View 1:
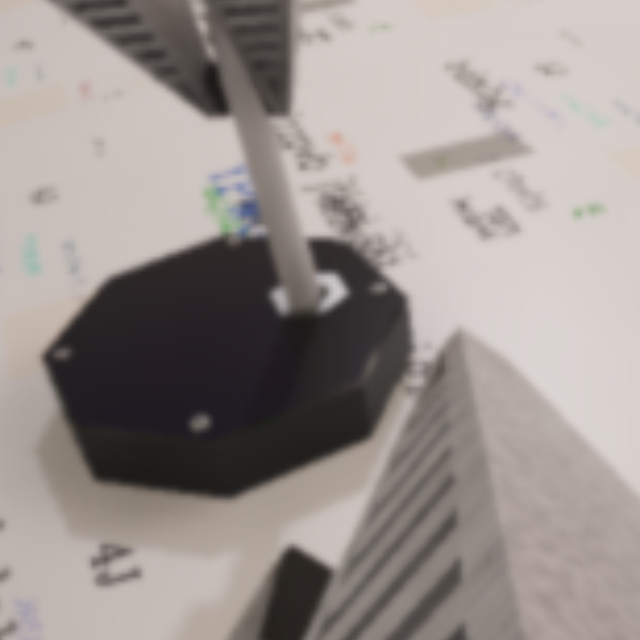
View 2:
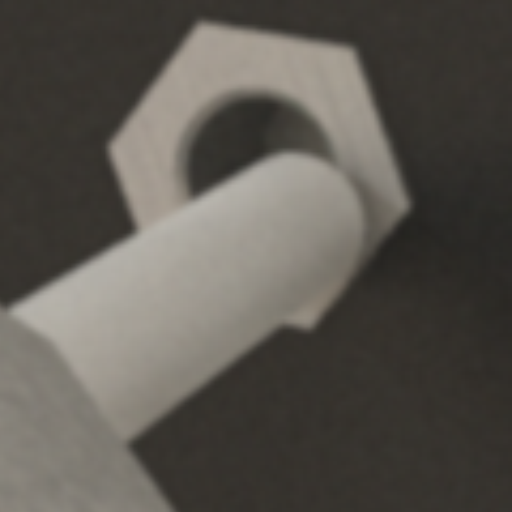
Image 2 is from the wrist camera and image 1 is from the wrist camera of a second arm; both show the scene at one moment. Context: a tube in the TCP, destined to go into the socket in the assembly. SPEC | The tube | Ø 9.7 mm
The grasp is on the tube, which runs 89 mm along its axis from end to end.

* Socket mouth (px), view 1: (308, 293)
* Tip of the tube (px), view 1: (304, 297)
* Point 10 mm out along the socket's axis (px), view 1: (303, 263)
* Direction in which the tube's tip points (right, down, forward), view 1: [0.14, 0.69, 0.71]
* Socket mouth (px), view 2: (255, 176)
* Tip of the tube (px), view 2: (296, 223)
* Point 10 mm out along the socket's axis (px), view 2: (201, 191)
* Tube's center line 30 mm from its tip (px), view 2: (131, 334)
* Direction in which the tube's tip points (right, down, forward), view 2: [0.40, -0.30, 0.87]
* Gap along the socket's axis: 2 mm
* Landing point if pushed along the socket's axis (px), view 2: (305, 220)
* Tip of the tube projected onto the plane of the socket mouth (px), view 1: (305, 302)

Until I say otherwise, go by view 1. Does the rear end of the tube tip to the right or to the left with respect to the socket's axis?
Left

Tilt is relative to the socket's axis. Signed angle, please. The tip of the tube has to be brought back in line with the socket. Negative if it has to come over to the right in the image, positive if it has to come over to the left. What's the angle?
5°

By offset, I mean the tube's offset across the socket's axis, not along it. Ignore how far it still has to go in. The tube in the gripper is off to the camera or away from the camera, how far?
To the camera, 5 mm.

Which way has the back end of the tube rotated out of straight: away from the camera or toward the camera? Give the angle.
Toward the camera, 3°

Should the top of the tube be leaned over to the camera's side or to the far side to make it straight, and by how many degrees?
To the far side, 3 degrees.

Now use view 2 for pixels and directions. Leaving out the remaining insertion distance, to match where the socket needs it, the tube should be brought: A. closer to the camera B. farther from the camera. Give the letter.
B

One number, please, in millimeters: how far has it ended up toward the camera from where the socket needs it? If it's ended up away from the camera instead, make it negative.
+3 mm
